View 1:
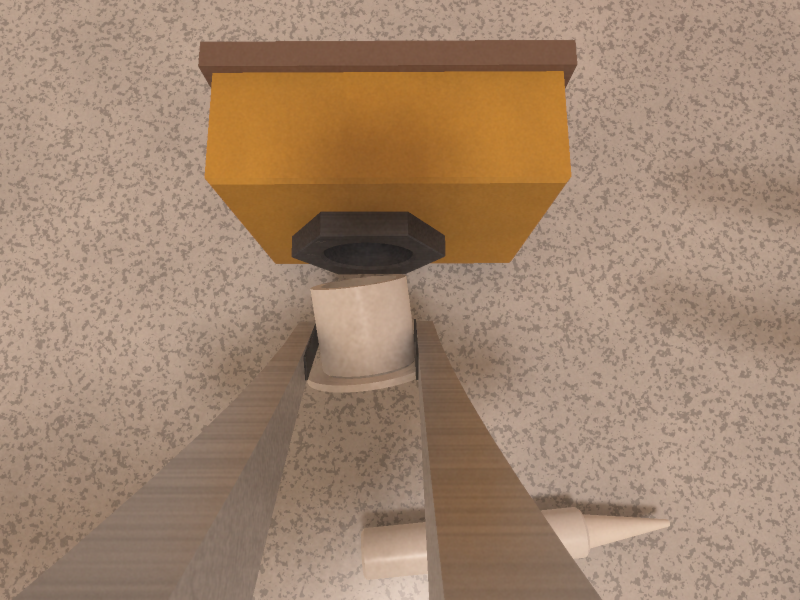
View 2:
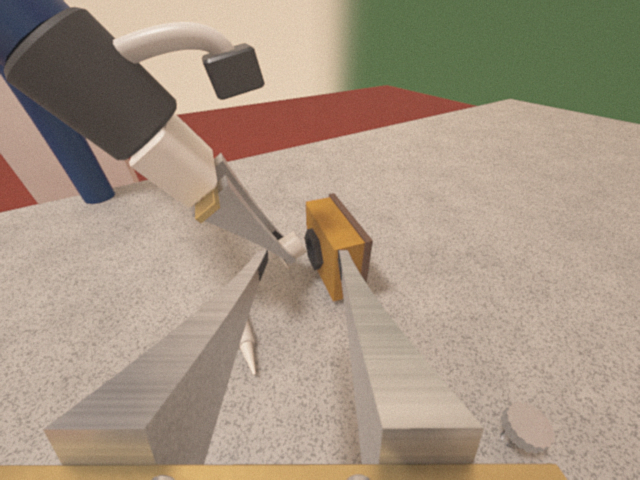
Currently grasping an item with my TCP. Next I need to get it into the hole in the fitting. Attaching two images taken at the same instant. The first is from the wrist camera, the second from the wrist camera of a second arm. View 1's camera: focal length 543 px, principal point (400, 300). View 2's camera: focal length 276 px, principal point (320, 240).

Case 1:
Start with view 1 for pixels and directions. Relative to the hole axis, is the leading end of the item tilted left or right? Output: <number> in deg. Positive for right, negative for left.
-8
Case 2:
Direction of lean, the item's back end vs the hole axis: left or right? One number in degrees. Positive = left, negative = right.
-8
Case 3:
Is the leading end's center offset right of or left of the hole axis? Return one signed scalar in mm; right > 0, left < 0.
-3
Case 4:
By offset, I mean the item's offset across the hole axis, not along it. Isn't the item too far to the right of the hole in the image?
No
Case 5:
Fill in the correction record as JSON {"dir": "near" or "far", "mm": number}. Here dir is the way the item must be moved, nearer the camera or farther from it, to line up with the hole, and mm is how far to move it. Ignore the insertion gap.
{"dir": "far", "mm": 14}
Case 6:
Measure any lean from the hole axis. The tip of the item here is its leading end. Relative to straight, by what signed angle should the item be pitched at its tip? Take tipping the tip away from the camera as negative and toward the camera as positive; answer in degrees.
-20°
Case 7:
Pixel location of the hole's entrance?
(368, 257)
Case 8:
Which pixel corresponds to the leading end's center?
(358, 281)
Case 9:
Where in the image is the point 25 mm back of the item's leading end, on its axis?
(369, 362)
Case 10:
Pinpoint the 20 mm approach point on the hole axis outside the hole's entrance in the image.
(367, 317)
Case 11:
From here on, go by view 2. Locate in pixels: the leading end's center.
(299, 241)
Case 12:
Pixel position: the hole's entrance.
(310, 250)
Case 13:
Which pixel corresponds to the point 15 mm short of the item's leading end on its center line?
(288, 249)
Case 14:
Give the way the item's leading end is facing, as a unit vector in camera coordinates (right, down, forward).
[0.83, -0.54, 0.12]
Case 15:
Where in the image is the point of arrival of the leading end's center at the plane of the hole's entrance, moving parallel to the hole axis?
(309, 239)
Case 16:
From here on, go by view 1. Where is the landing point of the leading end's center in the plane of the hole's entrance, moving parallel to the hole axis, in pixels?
(359, 243)
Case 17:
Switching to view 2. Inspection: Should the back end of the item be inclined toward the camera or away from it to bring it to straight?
The back end should be inclined 8° toward the camera.
